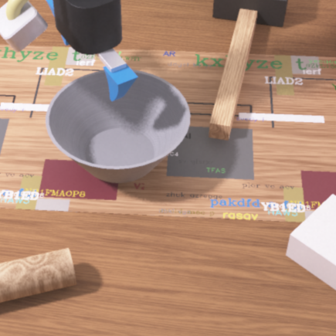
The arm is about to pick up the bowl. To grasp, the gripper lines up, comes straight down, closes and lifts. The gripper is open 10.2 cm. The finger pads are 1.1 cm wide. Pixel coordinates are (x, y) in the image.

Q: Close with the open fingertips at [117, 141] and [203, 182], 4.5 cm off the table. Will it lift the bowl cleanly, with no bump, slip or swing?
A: No
